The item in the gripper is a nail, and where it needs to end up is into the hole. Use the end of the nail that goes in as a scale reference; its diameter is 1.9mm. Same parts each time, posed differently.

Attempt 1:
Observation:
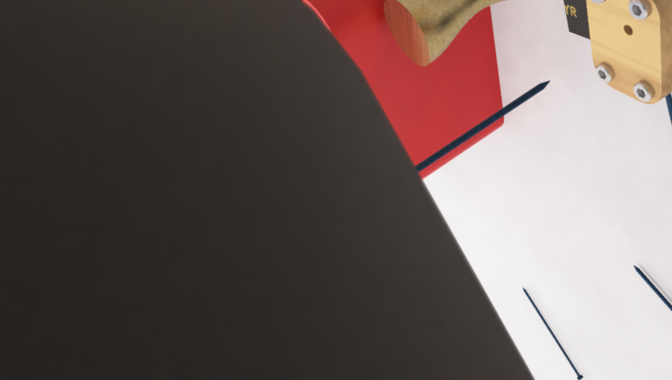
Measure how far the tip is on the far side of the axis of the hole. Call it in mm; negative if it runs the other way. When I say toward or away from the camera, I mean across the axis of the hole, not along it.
1.3
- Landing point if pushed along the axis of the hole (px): (624, 30)
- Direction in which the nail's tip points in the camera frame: [0.83, -0.54, 0.14]
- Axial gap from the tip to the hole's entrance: 26.0 mm

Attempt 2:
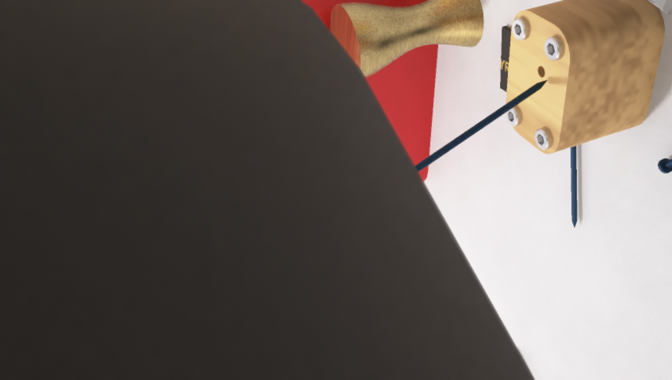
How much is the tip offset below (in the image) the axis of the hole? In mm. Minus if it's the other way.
2.6
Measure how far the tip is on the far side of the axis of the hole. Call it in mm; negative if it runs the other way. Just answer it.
-1.7
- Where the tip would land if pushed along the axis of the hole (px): (547, 80)
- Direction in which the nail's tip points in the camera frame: [0.82, -0.55, 0.17]
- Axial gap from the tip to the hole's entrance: 0.2 mm

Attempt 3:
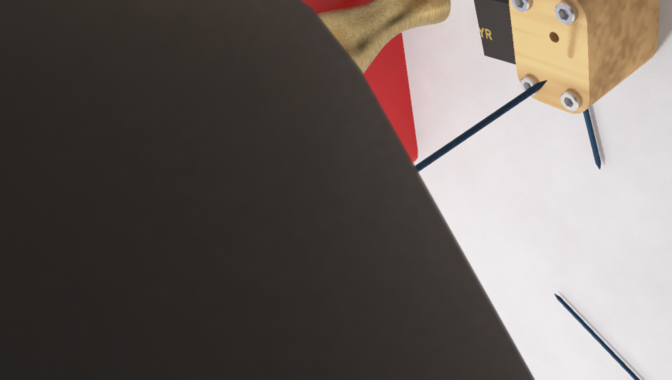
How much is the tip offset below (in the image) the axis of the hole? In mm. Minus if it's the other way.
8.1
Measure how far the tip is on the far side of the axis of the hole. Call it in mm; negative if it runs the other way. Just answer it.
3.2
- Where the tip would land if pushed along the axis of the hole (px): (565, 66)
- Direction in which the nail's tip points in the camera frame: [0.82, -0.55, 0.17]
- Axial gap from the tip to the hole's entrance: 7.6 mm

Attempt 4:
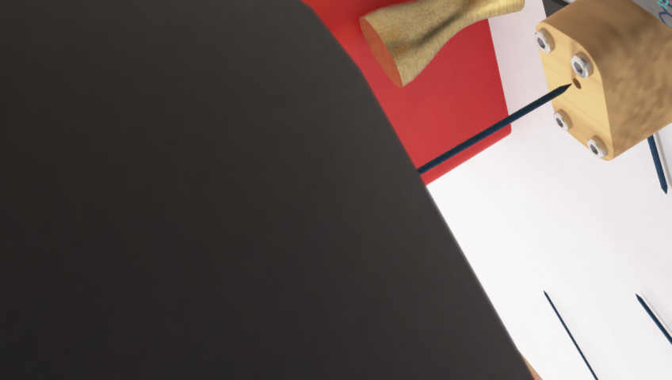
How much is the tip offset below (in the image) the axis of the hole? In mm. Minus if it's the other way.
-0.6
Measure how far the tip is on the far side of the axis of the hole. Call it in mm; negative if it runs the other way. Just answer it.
1.8
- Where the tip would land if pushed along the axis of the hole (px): (573, 83)
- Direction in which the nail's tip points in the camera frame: [0.86, -0.50, -0.08]
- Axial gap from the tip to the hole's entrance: 0.4 mm

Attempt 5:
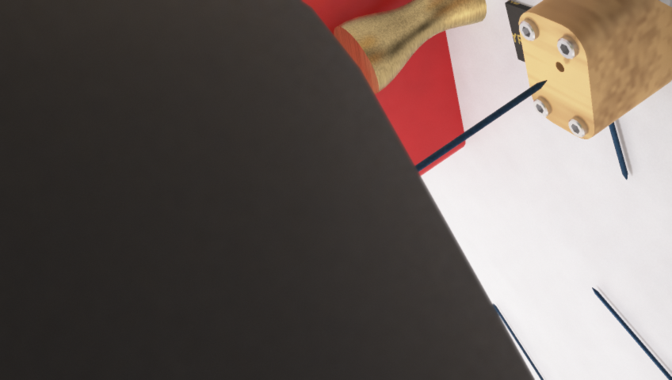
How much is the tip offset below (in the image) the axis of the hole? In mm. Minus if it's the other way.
1.0
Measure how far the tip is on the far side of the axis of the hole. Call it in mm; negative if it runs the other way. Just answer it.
-0.7
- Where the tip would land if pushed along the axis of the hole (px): (563, 69)
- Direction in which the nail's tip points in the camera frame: [0.82, -0.55, 0.17]
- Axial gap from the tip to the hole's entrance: 5.7 mm

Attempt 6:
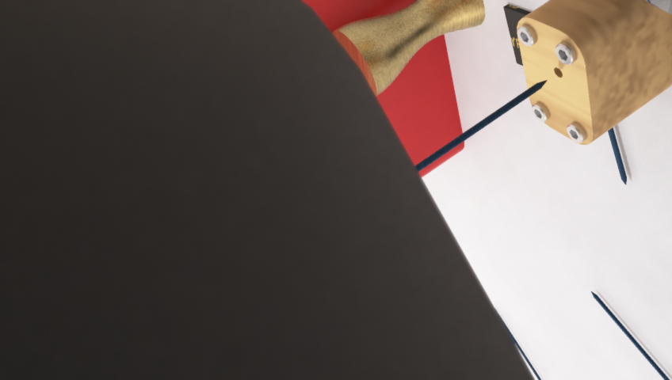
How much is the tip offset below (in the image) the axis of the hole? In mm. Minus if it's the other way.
0.0
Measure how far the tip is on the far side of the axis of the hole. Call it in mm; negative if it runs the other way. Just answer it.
0.0
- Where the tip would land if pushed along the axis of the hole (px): (558, 72)
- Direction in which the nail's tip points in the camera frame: [0.82, -0.55, 0.17]
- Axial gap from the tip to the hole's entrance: 3.9 mm

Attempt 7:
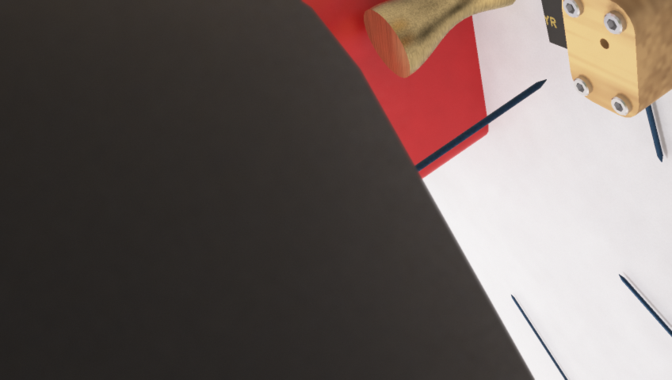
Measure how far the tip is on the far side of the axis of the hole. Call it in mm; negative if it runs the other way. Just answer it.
2.7
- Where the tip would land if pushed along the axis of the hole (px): (597, 44)
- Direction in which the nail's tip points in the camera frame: [0.82, -0.55, 0.16]
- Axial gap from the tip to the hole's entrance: 17.9 mm

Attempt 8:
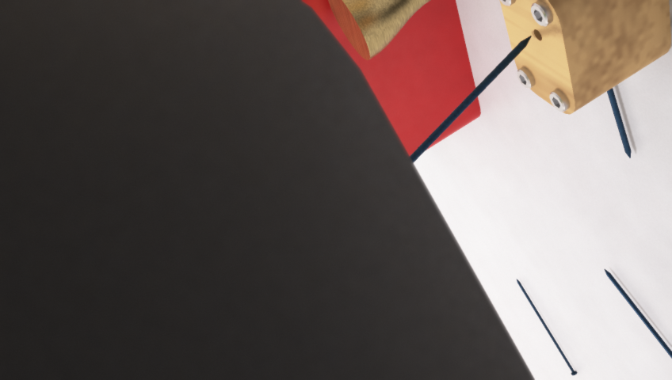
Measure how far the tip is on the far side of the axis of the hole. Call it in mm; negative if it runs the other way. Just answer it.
2.6
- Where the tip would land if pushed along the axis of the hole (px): (532, 35)
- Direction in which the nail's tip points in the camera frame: [0.69, -0.72, -0.03]
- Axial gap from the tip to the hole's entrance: 0.4 mm
